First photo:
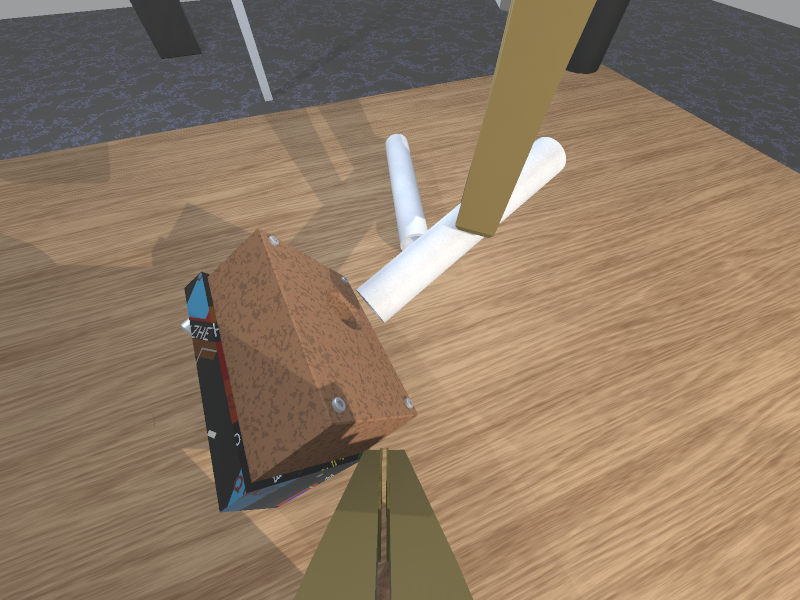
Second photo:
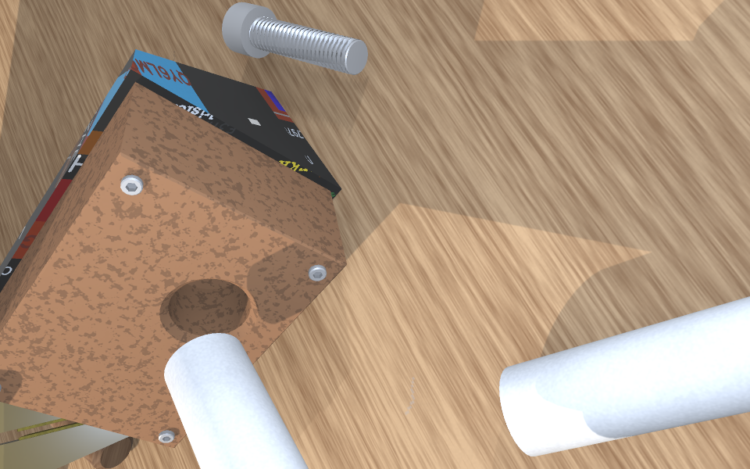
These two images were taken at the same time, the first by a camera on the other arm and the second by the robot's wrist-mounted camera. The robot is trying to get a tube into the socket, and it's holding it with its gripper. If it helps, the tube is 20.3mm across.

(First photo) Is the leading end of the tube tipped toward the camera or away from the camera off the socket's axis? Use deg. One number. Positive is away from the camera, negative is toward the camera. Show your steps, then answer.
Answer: If it were straight, the tube would be seen about 73° from end-on
It's seen about 92° from end-on
Its tail end leans 92 - 73 = 19° away from the camera, so its leading end points toward the camera
So: -19
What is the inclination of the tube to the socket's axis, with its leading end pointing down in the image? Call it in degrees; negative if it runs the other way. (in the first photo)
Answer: 1
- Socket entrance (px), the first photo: [345, 309]
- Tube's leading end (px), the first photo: [370, 306]
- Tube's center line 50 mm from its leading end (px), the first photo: [449, 239]
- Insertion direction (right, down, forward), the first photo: [-0.77, 0.61, 0.21]
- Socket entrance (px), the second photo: [209, 314]
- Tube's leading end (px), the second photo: [204, 363]
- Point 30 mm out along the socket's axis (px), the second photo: [208, 410]
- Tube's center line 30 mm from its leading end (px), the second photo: [249, 458]
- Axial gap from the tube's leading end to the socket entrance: 10.9 mm
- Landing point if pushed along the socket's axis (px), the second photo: [205, 331]
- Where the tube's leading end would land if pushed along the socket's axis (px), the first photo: [352, 320]
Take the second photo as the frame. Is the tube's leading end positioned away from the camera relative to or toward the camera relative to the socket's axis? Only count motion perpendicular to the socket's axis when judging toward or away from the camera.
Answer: Away
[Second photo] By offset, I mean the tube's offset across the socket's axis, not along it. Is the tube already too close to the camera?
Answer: No
